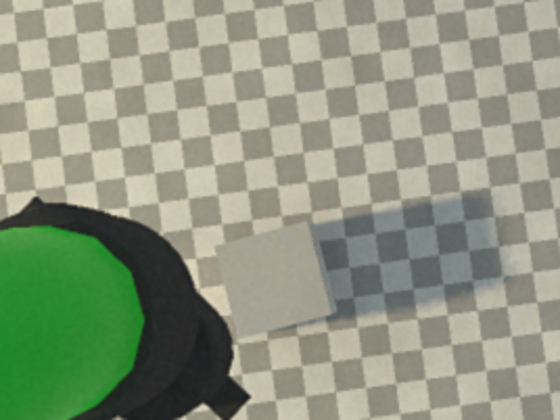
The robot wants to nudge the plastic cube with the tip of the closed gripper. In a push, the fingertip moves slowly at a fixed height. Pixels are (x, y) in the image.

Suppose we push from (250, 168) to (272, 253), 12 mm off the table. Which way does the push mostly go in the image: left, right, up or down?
down

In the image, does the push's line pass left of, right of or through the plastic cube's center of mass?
Through it

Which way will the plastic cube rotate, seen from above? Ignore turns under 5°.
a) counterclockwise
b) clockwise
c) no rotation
c
